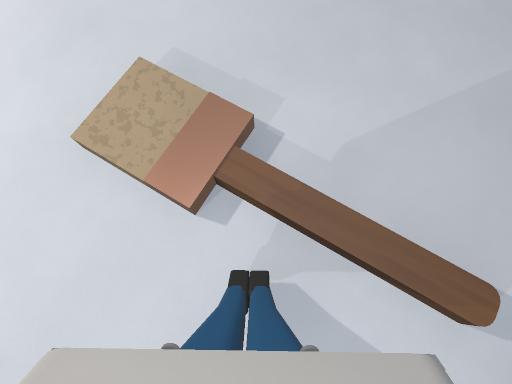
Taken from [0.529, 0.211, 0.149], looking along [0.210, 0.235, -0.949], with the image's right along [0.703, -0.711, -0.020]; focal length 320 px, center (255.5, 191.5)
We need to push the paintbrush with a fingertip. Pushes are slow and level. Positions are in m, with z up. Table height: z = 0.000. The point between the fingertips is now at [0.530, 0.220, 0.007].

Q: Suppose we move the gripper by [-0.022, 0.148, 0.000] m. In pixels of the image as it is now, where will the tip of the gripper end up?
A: [20, 104]

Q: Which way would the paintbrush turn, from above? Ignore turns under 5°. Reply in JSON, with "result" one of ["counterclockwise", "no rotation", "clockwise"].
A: {"result": "no rotation"}

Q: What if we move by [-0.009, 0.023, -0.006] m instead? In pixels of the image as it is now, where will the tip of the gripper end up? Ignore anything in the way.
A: [201, 258]

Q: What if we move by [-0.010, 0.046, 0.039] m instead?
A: [129, 198]
